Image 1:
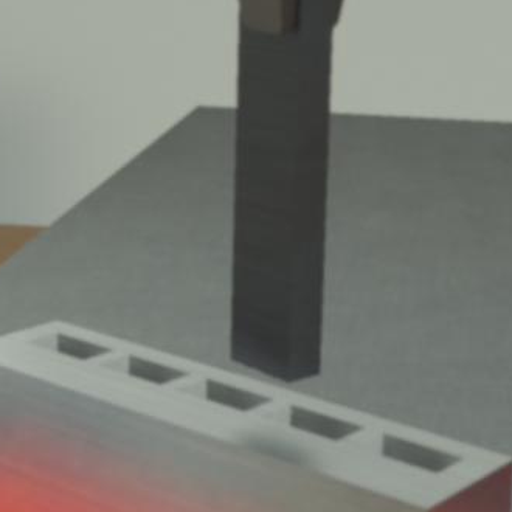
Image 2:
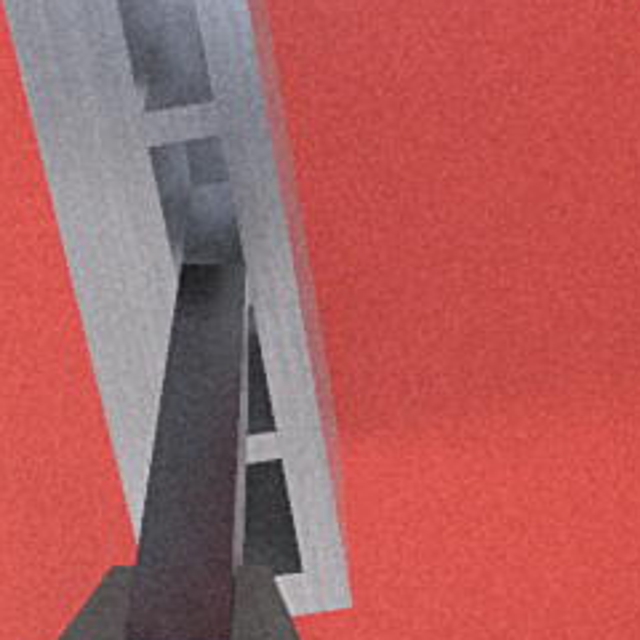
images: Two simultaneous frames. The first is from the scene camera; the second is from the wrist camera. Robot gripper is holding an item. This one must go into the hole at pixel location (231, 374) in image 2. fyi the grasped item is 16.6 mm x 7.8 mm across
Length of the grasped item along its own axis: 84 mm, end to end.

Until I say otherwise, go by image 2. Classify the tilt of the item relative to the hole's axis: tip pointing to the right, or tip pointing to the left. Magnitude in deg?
0 deg

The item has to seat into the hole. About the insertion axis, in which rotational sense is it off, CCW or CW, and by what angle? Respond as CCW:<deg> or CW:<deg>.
CW:10

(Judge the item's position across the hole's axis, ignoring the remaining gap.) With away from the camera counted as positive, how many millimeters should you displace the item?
9 mm

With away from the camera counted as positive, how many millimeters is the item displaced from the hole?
-9 mm
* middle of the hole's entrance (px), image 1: [312, 422]
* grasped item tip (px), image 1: [274, 368]
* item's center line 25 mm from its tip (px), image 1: [278, 237]
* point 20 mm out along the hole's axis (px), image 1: [316, 317]
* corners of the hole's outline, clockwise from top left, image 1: [260, 417], [290, 404], [365, 427], [336, 441]
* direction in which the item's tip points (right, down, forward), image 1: [-0.05, 0.98, 0.19]
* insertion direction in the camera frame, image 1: [-0.05, 0.98, 0.19]
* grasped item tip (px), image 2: [215, 329]
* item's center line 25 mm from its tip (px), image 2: [207, 416]
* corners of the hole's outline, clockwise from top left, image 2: [184, 315], [252, 304], [276, 431], [210, 441]
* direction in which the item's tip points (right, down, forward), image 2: [-0.01, -0.51, 0.86]
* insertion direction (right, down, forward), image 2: [-0.01, -0.51, 0.86]
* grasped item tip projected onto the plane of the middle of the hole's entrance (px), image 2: [217, 305]
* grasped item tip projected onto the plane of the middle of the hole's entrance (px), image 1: [273, 409]
